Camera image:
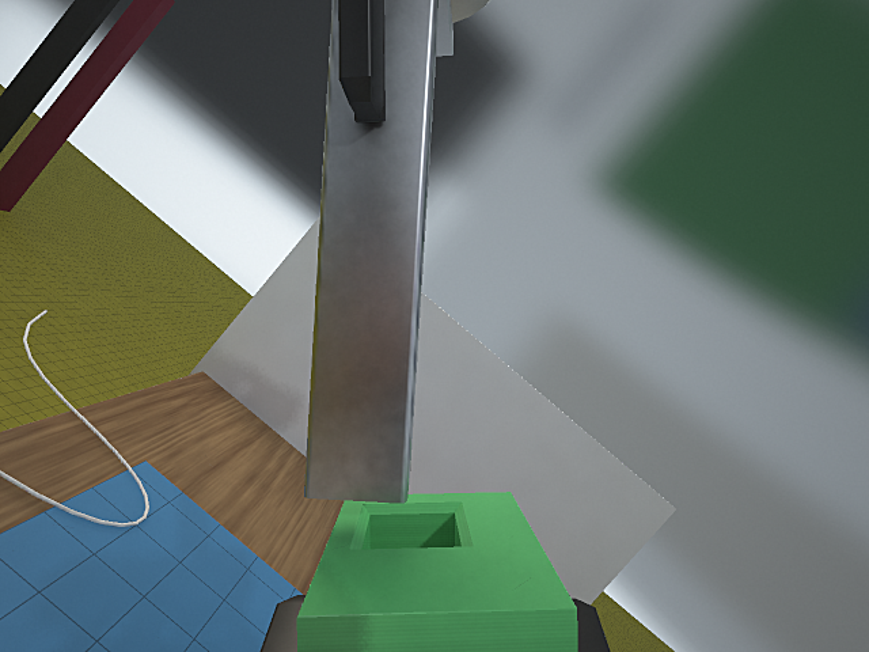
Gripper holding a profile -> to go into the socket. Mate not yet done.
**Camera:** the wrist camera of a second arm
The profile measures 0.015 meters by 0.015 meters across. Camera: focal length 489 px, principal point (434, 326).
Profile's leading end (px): (361, 482)
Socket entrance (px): (412, 523)
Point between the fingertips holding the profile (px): (381, 143)
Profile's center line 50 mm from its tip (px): (380, 165)
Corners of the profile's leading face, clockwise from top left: (324, 465), (410, 470), (407, 503), (302, 498)
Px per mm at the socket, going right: 6.0
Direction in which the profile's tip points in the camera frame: [-0.06, 1.00, 0.02]
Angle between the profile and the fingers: 4°
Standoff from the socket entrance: 8 mm
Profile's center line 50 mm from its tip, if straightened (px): (358, 167)
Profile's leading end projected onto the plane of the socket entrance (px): (362, 533)
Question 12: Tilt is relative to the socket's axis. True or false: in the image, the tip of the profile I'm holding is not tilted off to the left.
False
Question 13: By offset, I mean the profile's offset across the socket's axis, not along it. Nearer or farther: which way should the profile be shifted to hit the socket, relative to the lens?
Farther
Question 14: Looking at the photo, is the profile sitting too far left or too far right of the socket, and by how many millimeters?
Too far left, 8 mm
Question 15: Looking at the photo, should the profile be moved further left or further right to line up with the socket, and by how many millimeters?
Further right, 8 mm
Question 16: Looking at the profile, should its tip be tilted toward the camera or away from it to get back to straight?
toward
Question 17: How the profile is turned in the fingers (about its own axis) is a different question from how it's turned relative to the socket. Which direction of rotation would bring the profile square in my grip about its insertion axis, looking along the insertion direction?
Clockwise
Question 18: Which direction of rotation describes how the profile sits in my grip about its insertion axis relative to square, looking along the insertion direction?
Counterclockwise
